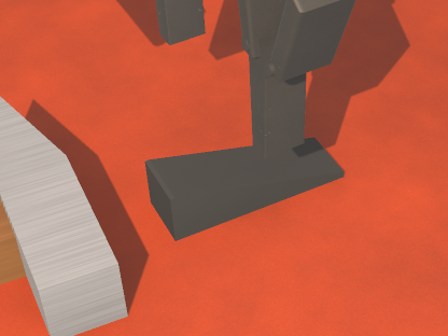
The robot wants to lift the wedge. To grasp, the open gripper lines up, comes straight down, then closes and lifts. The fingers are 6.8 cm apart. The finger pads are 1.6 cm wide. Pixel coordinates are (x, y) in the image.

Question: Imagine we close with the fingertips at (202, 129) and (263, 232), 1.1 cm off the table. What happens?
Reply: It's held firmly, and lifts cleanly.
